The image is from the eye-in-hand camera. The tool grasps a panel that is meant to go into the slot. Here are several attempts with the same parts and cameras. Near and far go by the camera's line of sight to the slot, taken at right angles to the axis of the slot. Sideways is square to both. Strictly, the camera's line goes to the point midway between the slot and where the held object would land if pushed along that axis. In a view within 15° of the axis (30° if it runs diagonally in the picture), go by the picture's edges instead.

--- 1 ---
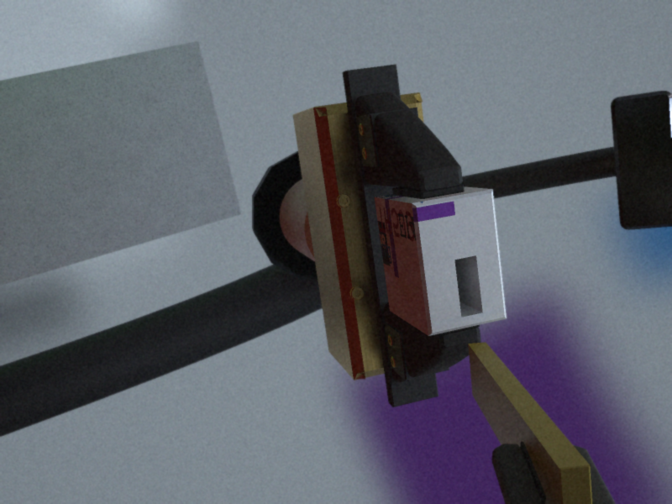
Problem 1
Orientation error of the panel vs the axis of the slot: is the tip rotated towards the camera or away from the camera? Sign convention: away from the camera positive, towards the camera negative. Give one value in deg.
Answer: +14

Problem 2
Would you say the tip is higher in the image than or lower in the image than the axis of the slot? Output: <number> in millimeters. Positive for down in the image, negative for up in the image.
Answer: +19.3

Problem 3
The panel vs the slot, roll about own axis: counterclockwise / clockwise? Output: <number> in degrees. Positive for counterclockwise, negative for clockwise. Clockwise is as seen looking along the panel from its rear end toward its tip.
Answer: -3
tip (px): [478, 368]

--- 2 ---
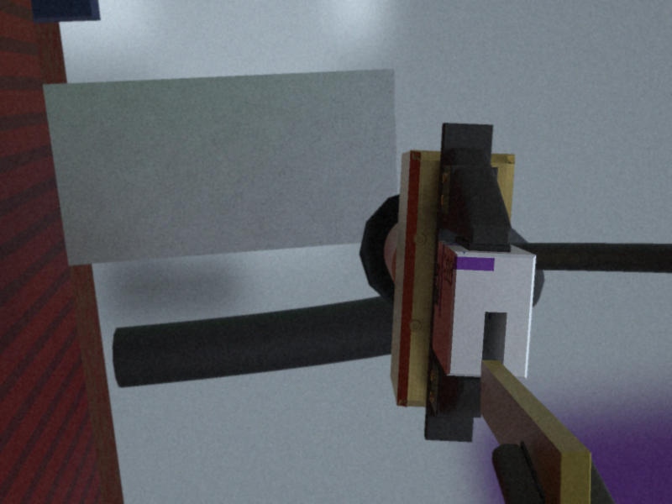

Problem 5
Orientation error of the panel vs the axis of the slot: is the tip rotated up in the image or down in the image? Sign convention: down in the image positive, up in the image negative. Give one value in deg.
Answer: +5

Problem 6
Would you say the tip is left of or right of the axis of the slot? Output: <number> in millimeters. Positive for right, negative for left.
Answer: -3.4

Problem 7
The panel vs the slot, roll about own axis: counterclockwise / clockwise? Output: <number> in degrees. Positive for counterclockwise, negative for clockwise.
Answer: +2
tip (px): [489, 386]

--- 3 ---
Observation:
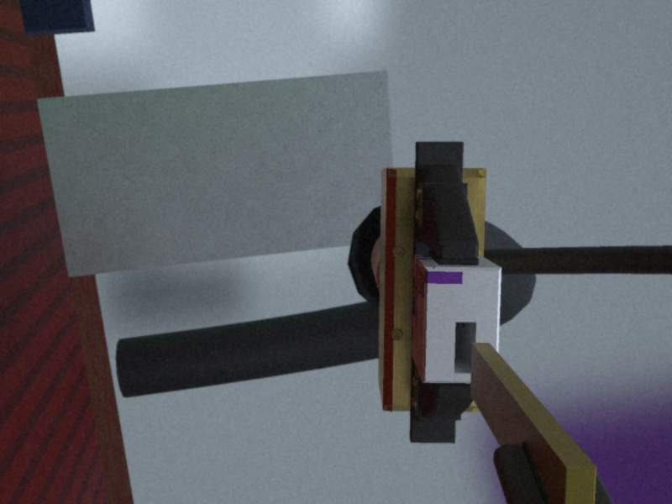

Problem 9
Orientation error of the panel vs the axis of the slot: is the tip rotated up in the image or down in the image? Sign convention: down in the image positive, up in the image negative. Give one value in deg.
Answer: 0

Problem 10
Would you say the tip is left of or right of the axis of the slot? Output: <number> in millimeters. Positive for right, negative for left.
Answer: 0.0

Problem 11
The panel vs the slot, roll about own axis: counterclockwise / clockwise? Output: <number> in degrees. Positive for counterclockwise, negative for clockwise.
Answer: 0
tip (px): [479, 368]

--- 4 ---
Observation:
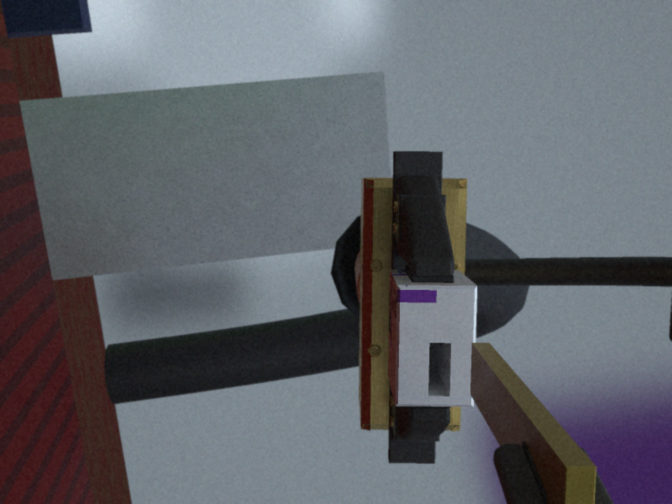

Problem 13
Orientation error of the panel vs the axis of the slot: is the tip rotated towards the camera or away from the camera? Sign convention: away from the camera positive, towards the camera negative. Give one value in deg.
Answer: 0

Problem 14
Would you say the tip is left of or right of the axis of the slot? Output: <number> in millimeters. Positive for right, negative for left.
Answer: +10.3

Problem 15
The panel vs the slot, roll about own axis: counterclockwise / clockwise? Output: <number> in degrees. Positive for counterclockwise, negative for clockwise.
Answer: 0
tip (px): [479, 368]

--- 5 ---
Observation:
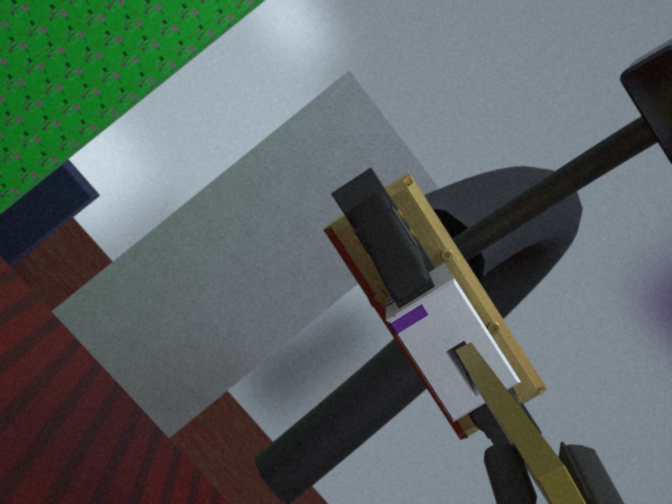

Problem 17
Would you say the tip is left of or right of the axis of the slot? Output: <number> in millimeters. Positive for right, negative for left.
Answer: +1.7

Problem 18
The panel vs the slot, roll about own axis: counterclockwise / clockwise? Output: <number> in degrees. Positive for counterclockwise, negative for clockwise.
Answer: -3
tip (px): [475, 368]

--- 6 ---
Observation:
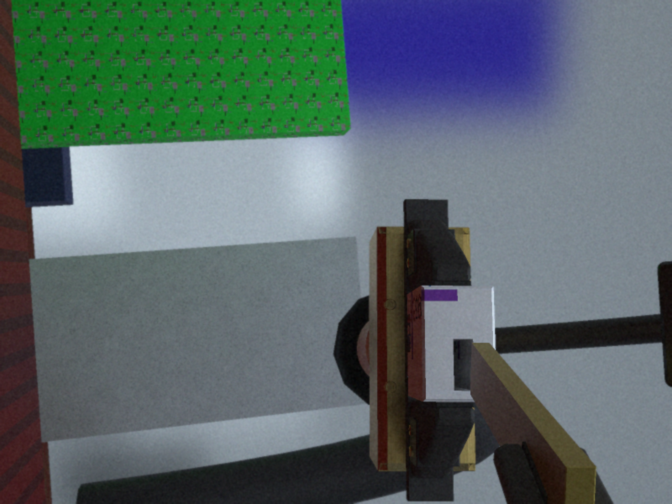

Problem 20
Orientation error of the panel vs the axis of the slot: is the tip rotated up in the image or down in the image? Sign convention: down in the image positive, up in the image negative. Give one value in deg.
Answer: -15

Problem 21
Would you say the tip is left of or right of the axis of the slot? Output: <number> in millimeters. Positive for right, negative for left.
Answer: -1.5

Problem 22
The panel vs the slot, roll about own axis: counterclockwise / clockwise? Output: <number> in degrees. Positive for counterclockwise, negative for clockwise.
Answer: 0
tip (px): [479, 368]

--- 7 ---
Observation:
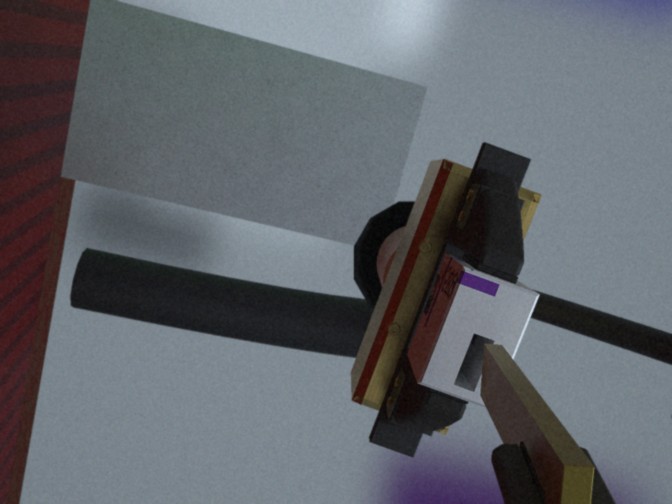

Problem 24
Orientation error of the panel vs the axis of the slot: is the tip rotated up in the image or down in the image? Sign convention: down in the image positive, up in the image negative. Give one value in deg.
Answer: 0

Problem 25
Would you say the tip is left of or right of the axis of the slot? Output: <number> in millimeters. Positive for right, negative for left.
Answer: +3.3

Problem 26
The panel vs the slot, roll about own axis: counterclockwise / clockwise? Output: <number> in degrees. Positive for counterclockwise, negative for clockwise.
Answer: +17
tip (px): [490, 370]

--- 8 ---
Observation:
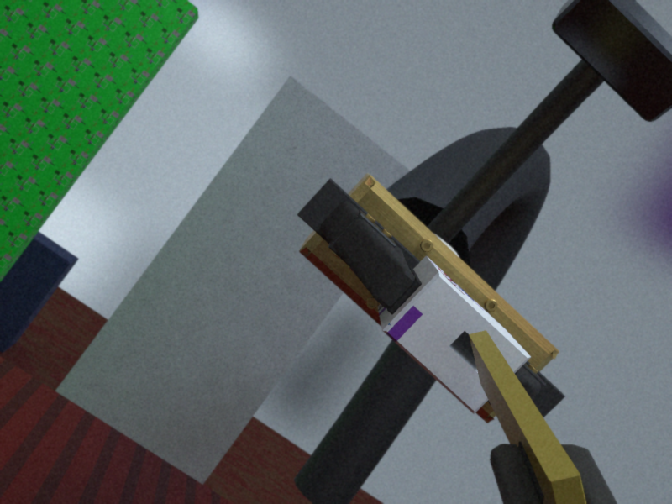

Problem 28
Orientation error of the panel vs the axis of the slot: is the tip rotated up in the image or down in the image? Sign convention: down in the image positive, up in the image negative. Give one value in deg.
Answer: -2

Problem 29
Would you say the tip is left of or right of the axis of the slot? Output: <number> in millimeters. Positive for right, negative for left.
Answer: +0.3

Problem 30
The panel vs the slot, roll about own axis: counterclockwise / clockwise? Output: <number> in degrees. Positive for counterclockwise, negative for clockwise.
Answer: -33
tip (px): [483, 356]
